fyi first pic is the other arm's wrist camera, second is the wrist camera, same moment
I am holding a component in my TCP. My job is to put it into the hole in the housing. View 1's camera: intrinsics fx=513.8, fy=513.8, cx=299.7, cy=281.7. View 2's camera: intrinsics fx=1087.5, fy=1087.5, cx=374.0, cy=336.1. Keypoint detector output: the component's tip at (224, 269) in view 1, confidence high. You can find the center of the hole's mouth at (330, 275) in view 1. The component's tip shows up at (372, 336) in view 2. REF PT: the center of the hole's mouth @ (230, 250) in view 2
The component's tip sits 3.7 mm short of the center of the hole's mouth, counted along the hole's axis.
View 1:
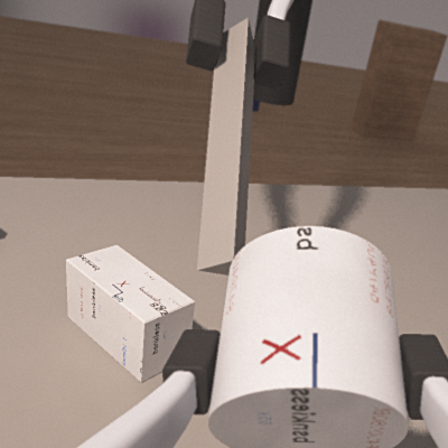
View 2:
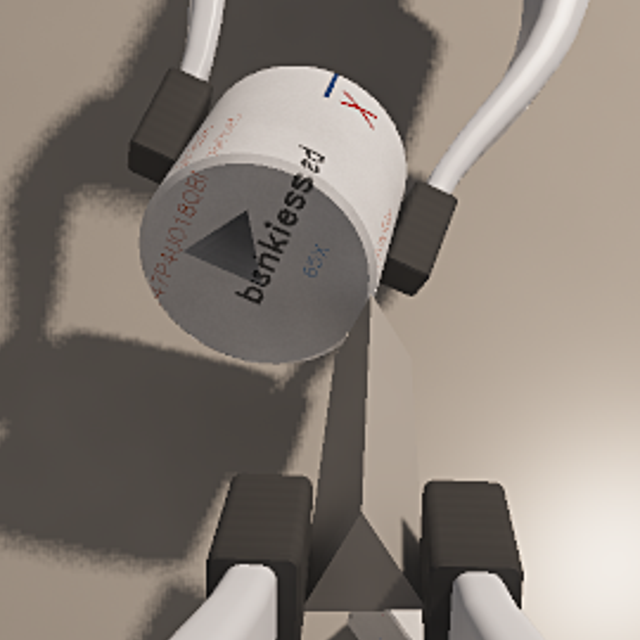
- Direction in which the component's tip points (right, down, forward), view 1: [-0.01, 0.94, -0.33]
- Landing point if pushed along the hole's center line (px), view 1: (223, 279)
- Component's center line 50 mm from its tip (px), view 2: (368, 435)
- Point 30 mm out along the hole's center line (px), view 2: (187, 333)

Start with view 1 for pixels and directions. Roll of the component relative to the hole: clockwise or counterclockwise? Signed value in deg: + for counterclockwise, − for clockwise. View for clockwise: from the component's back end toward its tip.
25
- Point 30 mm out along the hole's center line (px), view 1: (329, 205)
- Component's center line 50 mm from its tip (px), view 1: (233, 133)

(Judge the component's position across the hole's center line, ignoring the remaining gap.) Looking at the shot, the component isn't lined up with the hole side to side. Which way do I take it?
Right

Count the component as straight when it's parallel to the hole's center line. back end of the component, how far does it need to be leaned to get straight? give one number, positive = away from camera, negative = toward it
+18°
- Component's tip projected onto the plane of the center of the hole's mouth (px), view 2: (374, 326)

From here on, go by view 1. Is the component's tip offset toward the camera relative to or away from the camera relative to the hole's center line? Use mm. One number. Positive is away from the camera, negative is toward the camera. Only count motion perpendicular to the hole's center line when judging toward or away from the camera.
5.5

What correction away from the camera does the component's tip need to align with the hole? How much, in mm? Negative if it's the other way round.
-5.5

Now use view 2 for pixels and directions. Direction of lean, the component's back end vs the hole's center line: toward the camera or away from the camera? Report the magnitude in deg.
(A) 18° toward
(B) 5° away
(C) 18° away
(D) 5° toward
A

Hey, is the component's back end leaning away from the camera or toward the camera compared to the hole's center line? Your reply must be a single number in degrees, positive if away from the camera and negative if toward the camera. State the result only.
-18

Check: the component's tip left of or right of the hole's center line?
Right

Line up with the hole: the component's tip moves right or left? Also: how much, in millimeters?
Left, 32.5 mm
